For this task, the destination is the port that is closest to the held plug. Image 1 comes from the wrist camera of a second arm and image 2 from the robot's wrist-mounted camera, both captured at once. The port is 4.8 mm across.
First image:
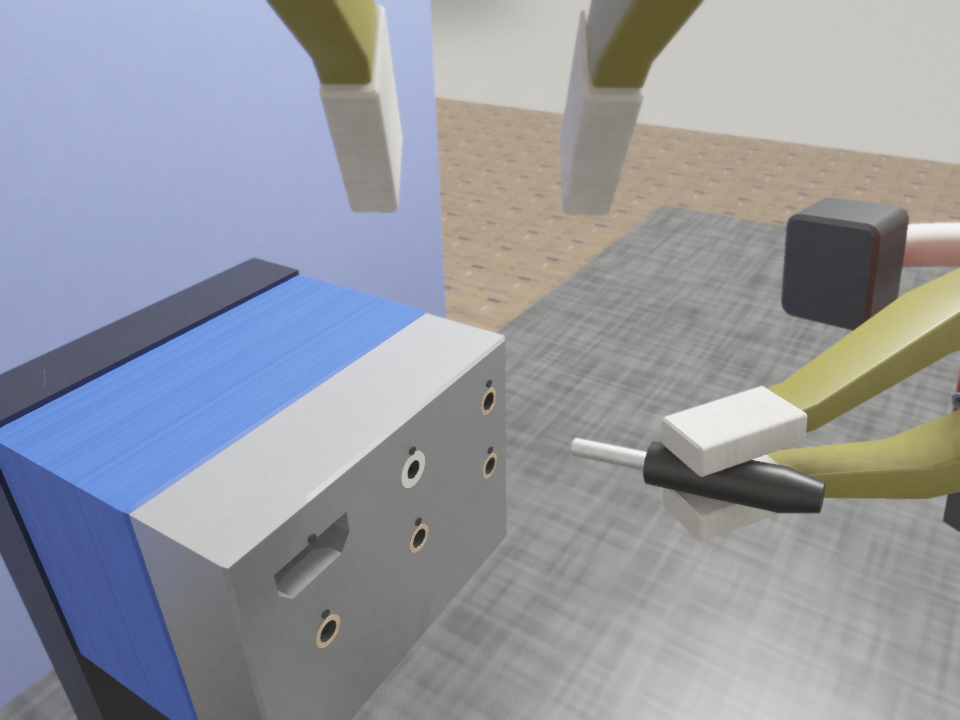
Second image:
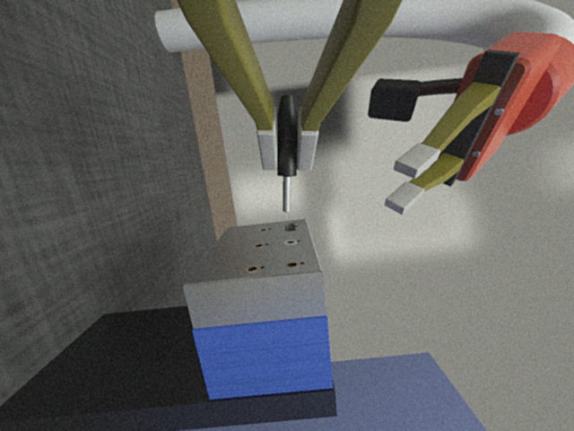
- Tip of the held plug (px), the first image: [572, 446]
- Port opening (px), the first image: [488, 401]
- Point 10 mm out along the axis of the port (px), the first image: [524, 413]
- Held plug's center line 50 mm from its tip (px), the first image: [812, 495]
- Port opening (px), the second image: [292, 264]
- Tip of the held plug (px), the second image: [286, 211]
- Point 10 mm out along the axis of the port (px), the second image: [289, 246]
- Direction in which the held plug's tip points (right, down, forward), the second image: [-0.01, 0.95, 0.30]
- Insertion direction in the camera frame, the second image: [0.11, 0.96, 0.26]
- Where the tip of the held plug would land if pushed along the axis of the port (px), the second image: [292, 259]
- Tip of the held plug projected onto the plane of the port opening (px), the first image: [475, 412]

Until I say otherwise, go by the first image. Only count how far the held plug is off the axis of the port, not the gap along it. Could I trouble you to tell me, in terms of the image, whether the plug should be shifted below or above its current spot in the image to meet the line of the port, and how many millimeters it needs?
Above, 3.7 mm

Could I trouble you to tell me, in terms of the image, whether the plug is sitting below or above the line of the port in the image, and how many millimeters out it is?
Below, 3.7 mm

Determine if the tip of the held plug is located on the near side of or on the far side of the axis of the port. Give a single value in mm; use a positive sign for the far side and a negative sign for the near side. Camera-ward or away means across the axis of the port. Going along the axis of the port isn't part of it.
-4.7

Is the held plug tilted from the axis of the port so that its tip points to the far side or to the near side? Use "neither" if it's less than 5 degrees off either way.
neither

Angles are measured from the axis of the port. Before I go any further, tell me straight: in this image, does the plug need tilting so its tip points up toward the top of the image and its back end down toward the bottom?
Yes

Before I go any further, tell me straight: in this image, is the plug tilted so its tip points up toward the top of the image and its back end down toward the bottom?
No

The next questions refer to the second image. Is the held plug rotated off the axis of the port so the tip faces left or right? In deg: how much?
Left, 7 degrees

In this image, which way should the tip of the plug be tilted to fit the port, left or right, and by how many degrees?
Right, 7 degrees
